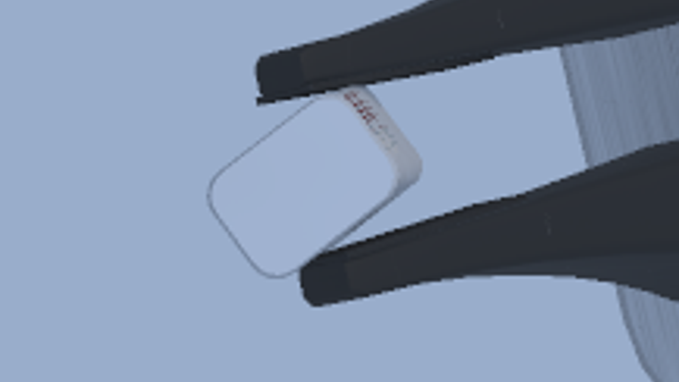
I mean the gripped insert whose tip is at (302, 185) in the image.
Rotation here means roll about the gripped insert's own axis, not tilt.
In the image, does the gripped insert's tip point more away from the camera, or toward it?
toward

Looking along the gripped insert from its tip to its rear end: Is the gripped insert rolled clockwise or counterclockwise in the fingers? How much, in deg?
counterclockwise, 25 degrees

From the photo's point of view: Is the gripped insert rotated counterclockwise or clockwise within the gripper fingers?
counterclockwise

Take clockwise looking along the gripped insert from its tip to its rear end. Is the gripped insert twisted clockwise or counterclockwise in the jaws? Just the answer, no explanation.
counterclockwise
